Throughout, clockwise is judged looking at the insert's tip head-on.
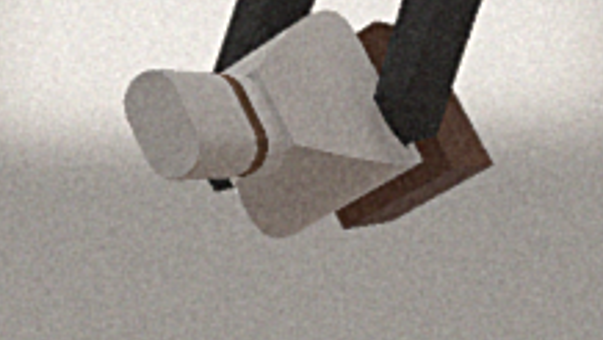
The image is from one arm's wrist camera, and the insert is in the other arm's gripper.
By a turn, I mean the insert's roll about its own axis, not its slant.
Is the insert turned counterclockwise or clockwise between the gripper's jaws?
Counterclockwise

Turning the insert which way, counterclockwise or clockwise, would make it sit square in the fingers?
Clockwise
